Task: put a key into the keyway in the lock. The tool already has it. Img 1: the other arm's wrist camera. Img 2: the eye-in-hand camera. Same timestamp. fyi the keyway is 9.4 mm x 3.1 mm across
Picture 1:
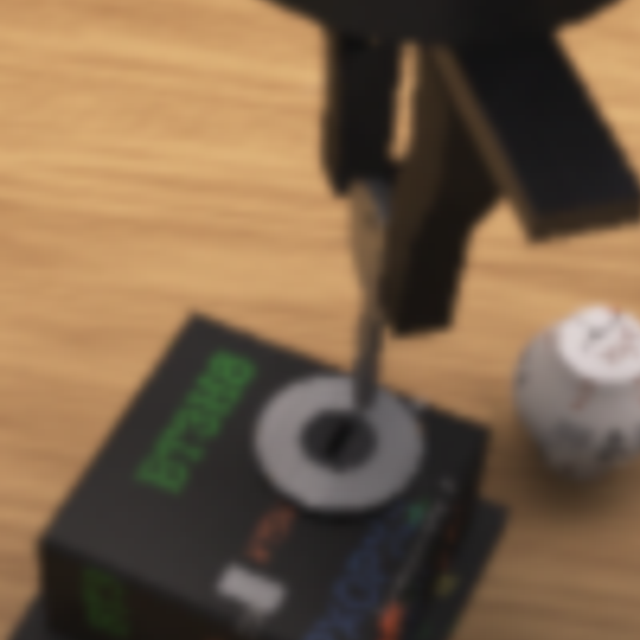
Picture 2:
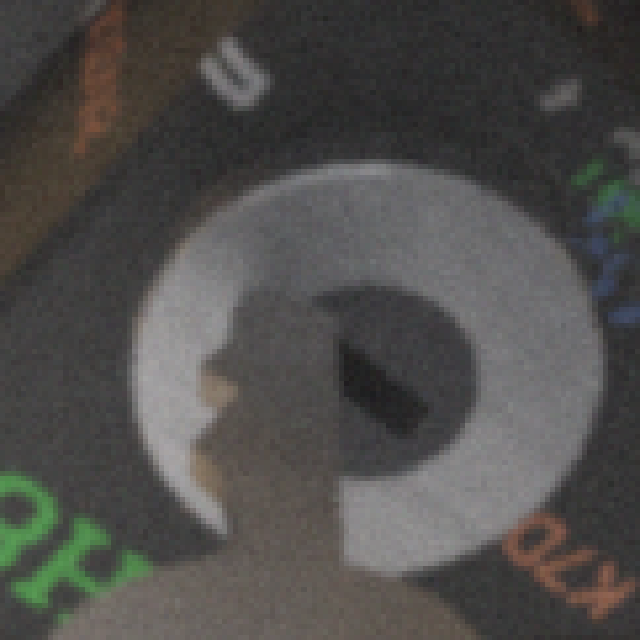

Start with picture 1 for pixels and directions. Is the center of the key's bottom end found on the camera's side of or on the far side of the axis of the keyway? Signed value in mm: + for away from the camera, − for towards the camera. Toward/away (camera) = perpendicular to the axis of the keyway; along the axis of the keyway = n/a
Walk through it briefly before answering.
Picture 1: tip at (360, 402), keyway at (338, 440)
Picture 2: tip at (264, 308), keyway at (366, 384)
Let g be the gap along the axis, d the offset away from picture 1's camera, and s the offset to the right in picture 1
s ≈ 3.2 mm
In picture 1 it looks 7.4 mm out along the axis: 0.6 g + 0.8 d - 0.01 s = 7.4
In picture 2 it looks -5.1 mm out along the axis: 0.52 g - 0.38 d - 0.77 s = -5.1
Solving: g = 1.1 mm, d = 8.5 mm
Answer: 8.5
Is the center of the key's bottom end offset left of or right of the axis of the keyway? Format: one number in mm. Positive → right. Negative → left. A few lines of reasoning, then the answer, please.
Tip at (360, 402), keyway at (338, 440)
Gap along the axis ≈ 1.1 mm
Pushed straight in, it lands at (359, 406)
Its miss has a component of 17.5 px right
Scale that way ≈ 5.39 px/mm
Offset = 17.5 / 5.39 = 3.2 mm
Answer: 3.2
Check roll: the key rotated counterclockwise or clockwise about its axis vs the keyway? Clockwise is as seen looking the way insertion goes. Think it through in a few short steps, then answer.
Across its tip, its midline runs from (354, 403) to (366, 401)
Matched to the keyway, that would run from (354, 400) to (366, 404)
So it's rolled about 41° counterclockwise
Answer: Counterclockwise
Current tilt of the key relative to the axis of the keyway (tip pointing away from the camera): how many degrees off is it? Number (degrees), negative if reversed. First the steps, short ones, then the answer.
If it were straight, the key would be seen about 38° from end-on
It's seen about 38° from end-on
Its rear end leans 38 - 38 = 0°
Answer: 0
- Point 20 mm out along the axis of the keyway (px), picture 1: (345, 371)
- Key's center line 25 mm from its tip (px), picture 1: (370, 314)
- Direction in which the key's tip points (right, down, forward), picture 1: [-0.02, 0.61, 0.79]
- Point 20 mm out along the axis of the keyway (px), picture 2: (375, 560)
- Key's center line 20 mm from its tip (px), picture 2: (264, 482)
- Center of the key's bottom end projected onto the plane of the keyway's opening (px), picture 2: (264, 299)
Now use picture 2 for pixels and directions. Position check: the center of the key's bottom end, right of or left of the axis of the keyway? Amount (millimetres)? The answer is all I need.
6.4 mm left
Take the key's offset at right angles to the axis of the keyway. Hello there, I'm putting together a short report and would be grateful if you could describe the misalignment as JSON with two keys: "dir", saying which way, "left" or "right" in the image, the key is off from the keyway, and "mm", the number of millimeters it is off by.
{"dir": "left", "mm": 6.4}
